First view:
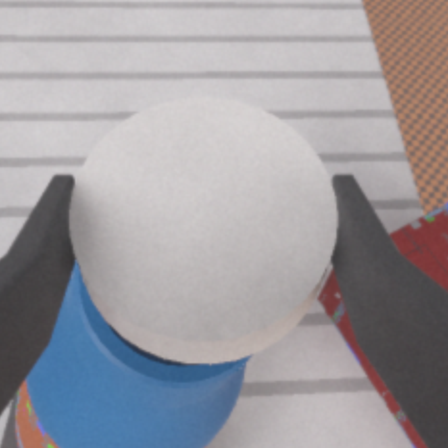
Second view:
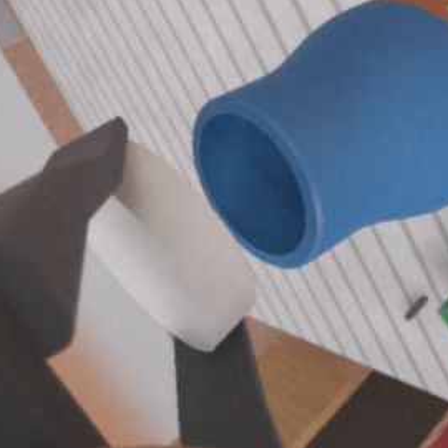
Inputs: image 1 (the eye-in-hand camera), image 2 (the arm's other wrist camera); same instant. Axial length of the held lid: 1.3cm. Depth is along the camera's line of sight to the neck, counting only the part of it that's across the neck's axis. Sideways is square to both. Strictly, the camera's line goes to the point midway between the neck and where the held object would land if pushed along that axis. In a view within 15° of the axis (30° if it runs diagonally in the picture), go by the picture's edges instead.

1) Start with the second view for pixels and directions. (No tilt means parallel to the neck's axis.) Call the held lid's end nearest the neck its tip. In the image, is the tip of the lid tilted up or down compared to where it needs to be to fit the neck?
up
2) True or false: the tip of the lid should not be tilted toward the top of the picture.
True
